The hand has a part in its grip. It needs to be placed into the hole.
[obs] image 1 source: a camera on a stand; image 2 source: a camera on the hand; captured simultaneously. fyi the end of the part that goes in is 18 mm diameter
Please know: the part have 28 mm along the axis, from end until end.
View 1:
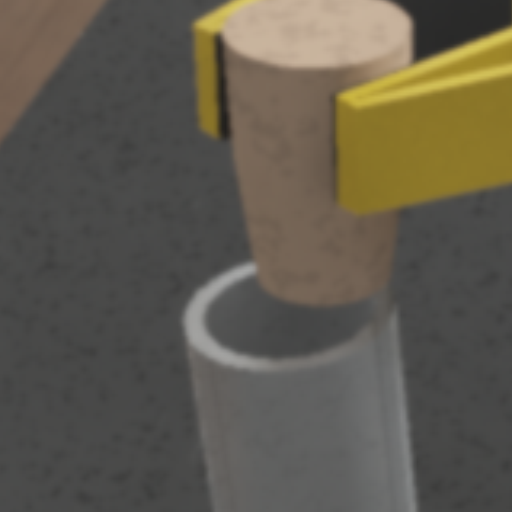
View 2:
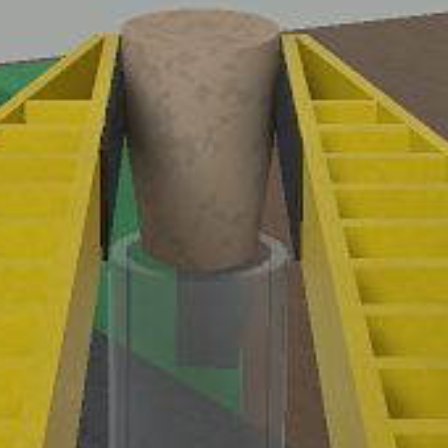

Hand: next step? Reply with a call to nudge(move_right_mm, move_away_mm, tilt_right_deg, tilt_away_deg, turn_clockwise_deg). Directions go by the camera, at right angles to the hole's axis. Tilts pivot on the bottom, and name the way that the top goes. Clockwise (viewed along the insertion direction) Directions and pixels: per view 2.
nudge(-0.1, 5.2, 1, 5, 0)

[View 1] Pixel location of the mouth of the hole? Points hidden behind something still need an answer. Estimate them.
(289, 311)

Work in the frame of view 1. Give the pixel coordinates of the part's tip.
(323, 272)

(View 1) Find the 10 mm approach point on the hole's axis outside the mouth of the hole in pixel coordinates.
(278, 229)

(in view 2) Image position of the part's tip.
(200, 246)

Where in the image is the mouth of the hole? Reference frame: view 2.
(199, 251)

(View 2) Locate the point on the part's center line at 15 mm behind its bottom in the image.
(200, 130)

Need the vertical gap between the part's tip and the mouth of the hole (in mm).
2.4

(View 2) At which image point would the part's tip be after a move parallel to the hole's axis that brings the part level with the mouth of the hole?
(199, 264)

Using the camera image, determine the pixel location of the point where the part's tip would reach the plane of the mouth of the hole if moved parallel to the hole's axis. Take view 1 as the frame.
(326, 291)

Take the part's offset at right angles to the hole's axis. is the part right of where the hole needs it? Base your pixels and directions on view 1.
yes

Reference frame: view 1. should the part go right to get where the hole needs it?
no
